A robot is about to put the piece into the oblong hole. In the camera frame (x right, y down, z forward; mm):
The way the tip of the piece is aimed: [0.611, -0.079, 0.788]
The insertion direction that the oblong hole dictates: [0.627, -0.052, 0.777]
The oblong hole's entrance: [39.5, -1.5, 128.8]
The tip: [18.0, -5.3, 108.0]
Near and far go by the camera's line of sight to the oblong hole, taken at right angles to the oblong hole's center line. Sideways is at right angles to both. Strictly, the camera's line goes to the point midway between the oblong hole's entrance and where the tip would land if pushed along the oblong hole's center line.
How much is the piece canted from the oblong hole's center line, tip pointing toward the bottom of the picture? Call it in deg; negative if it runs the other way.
-1.6

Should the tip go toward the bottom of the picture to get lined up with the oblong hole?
Yes

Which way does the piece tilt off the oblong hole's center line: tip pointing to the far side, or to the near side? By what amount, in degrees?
1.0° to the far side

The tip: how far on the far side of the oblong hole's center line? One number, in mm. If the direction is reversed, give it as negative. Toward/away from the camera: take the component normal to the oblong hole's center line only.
3
